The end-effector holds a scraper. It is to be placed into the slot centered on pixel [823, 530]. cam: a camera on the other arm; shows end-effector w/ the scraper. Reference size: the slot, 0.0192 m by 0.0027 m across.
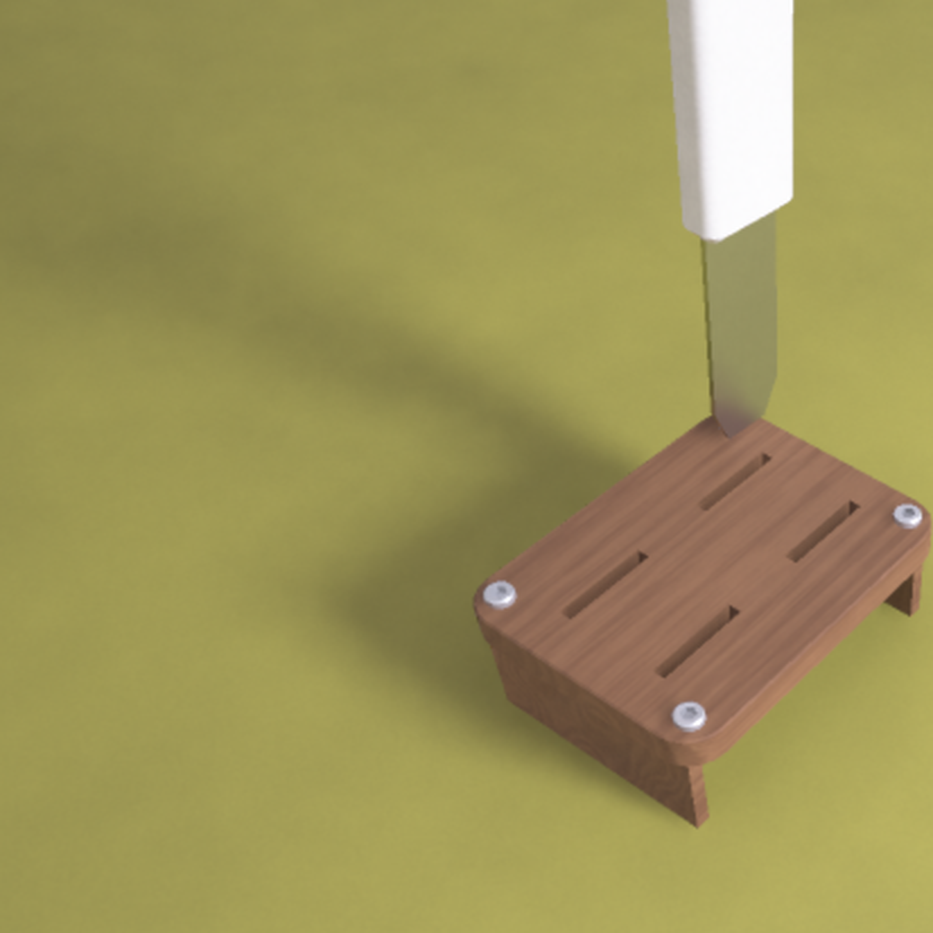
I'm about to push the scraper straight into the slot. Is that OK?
No. Shift the scraper 13.9 mm right and 29.3 mm to the near side. Then guide it straight in.
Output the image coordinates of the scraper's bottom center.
(745, 426)
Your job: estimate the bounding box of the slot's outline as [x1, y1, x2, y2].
[784, 499, 860, 562]
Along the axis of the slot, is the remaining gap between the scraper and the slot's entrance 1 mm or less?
Yes
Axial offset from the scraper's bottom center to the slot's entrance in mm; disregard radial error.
0.4 mm
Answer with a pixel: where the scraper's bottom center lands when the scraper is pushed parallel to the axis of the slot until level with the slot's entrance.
(746, 428)
